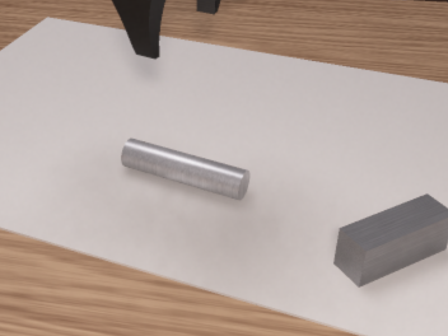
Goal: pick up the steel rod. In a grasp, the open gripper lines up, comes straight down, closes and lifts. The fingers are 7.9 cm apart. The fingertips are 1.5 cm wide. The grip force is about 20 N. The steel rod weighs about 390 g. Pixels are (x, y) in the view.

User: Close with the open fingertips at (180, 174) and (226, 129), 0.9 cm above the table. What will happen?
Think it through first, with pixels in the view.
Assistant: Way in: a finger hits the steel rod at (172, 156).
Answer: A finger hits the steel rod on the way in.
